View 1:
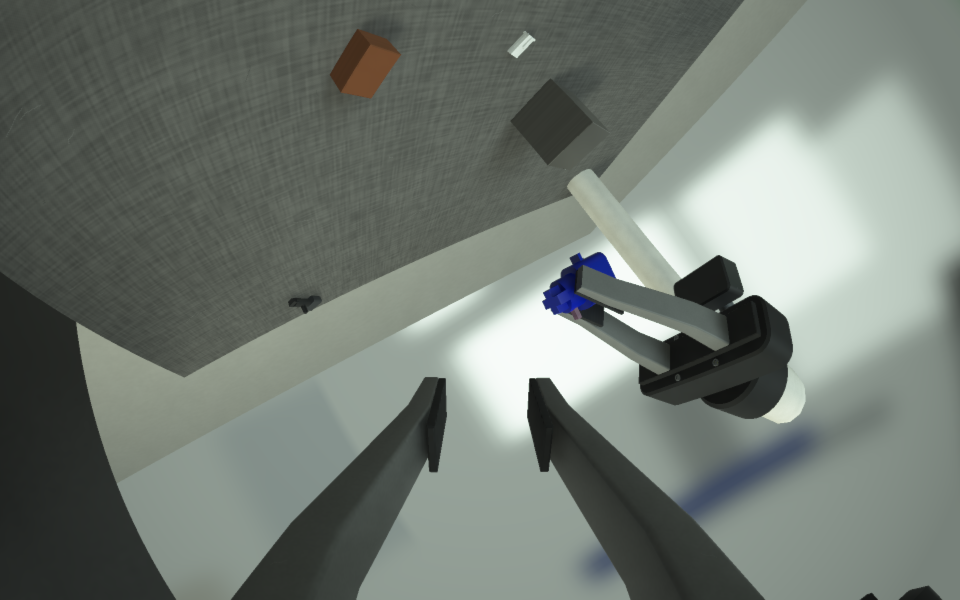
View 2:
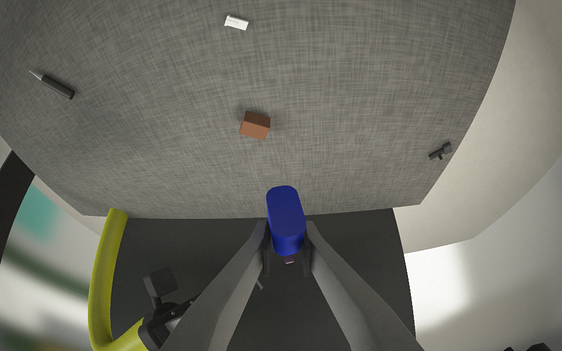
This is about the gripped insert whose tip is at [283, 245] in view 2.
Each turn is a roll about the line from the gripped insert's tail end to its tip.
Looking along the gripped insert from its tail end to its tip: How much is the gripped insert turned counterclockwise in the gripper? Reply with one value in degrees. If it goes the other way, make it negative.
+12
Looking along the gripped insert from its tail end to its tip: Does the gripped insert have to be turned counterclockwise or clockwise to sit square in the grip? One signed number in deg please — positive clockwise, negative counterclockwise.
+12
